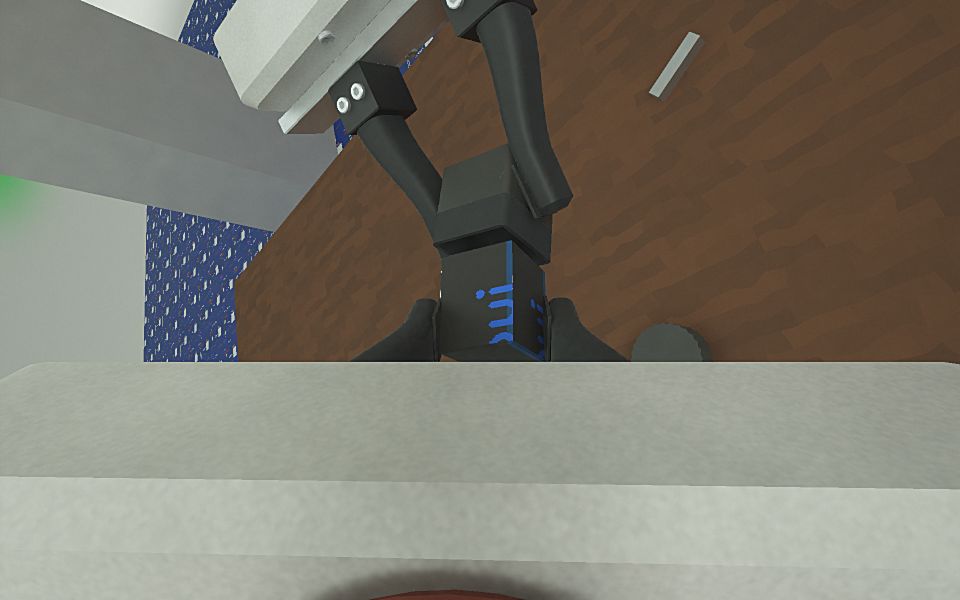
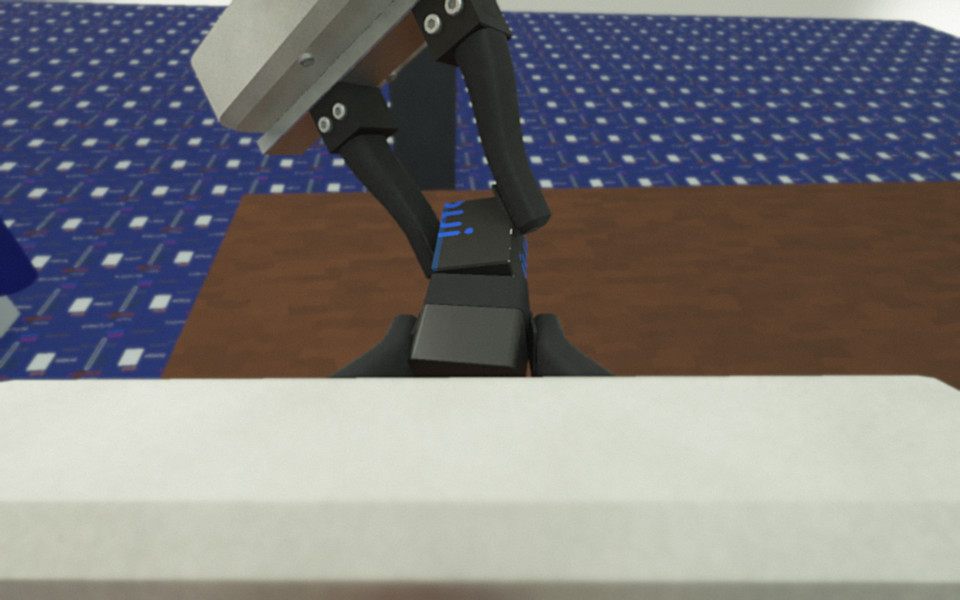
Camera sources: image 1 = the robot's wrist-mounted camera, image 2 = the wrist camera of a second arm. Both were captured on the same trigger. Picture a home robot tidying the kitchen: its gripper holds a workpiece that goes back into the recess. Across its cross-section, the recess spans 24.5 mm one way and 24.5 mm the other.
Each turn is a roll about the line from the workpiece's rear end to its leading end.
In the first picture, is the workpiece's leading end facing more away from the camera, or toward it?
away
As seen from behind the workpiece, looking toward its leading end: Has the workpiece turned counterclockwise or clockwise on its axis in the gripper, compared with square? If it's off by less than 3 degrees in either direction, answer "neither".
counterclockwise
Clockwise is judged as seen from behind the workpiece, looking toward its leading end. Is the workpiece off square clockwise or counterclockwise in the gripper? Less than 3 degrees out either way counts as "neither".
counterclockwise
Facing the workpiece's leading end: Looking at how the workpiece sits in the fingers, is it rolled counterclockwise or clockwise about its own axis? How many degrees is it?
26 degrees clockwise
